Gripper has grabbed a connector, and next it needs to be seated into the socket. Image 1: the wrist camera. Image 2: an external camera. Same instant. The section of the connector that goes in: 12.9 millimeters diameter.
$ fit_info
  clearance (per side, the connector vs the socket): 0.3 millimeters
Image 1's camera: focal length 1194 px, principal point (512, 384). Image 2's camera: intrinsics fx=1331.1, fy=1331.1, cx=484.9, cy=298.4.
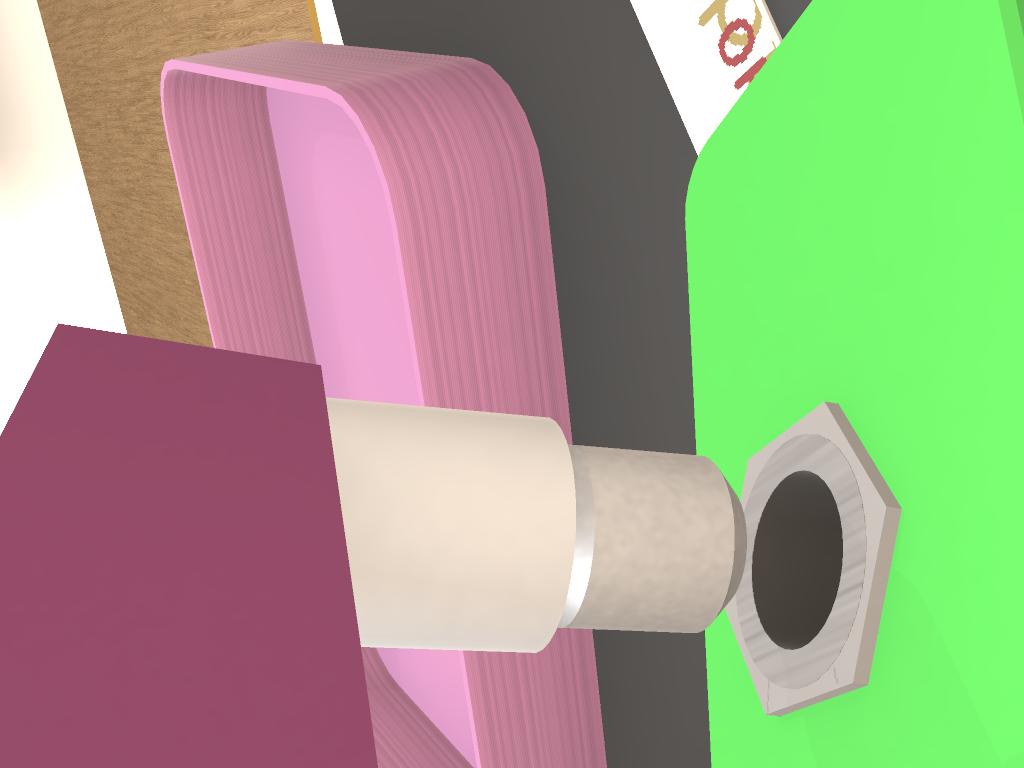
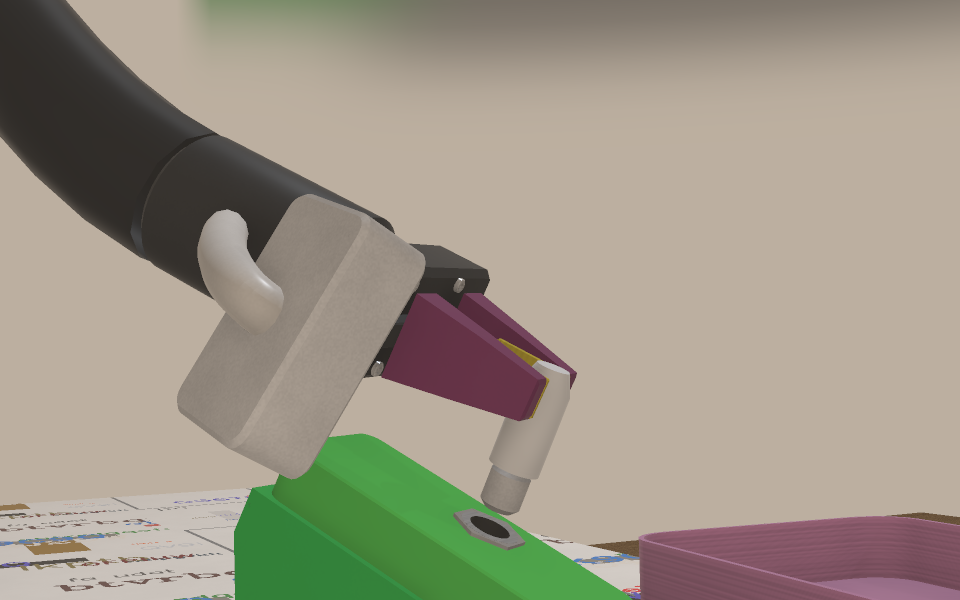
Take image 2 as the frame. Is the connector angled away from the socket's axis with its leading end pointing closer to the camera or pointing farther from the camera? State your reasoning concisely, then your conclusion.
If it were straight, the connector would be seen about 72° from end-on
It's seen about 74° from end-on
Its back end leans 74 - 72 = 2° farther from the camera, so its leading end points closer to the camera
Answer: Closer
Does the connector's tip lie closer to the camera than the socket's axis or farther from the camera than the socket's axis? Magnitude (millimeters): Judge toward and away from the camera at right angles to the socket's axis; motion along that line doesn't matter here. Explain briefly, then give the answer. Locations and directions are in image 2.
Image 2: leading end at (497, 508), socket at (490, 527)
Image 1: leading end at (718, 544), socket at (794, 559)
Let g be the gap along the axis, d the offset away from image 2's camera, and s the offset to the right in image 2
s ≈ -0.2 mm
In image 2 it looks 6.1 mm out along the axis: 0.95 g + 0.33 d = 6.1
In image 1 it looks -0.3 mm across the axis (down is positive): 0.67 d - 0.75 s = -0.3
Solving: g = 6.7 mm, d = -0.7 mm
Answer: Closer, 0.7 mm
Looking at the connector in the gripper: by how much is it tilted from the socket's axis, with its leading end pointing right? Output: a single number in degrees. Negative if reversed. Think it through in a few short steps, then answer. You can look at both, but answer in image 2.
Leading end at (497, 508)
30 mm back along its center line: (532, 420)
If it were straight, that would be at (536, 423)
The difference has a component of 4.8 px left
At about 3.28 px/mm, that's 4.8 / 3.28 = 1.5 mm
Its back end leans asin(1.5 / 30) = 3° that way, so its leading end points right
Answer: 3
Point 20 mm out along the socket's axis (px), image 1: (544, 526)
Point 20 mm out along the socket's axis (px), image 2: (515, 470)
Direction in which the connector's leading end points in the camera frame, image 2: [-0.36, 0.92, 0.14]
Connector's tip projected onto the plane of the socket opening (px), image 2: (488, 527)
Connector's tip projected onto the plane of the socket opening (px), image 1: (799, 555)
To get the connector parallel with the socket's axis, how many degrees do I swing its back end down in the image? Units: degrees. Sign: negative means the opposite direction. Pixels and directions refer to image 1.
-4
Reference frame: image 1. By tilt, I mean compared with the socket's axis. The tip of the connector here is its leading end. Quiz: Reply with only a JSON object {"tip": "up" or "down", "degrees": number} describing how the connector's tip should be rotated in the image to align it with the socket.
{"tip": "down", "degrees": 4}
